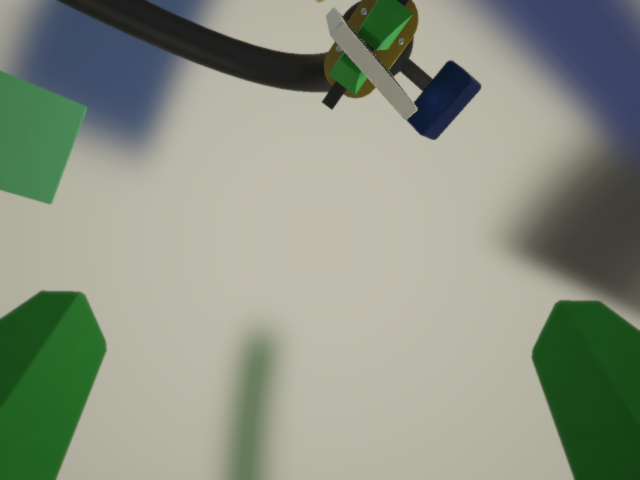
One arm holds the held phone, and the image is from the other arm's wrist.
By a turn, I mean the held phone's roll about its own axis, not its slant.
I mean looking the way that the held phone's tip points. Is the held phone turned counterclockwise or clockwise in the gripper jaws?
counterclockwise
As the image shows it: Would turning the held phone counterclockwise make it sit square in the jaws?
yes
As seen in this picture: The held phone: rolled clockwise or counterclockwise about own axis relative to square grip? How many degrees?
12° clockwise
